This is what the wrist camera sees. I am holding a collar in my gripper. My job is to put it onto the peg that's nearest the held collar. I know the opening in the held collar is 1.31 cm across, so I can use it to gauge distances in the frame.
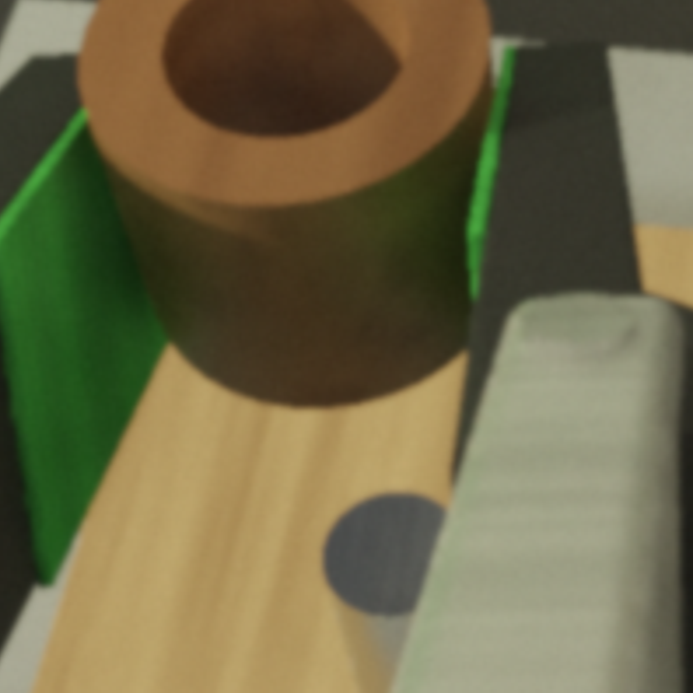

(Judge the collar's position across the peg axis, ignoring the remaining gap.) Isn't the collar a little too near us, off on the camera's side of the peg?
Yes
